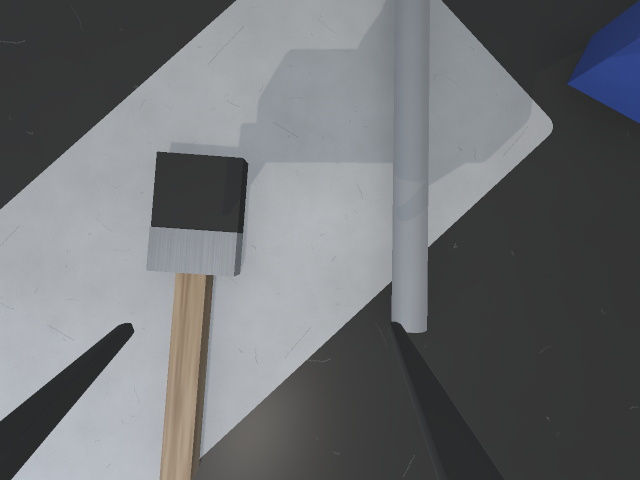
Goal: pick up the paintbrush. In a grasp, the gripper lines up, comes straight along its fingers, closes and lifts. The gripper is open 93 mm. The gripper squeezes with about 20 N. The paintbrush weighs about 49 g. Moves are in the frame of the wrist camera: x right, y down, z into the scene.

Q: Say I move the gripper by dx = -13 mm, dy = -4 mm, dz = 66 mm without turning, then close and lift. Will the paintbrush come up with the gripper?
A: No

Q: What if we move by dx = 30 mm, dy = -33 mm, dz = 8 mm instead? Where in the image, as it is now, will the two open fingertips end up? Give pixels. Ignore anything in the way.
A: [222, 236] and [459, 236]

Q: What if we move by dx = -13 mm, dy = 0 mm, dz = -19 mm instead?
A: [43, 350] and [362, 348]
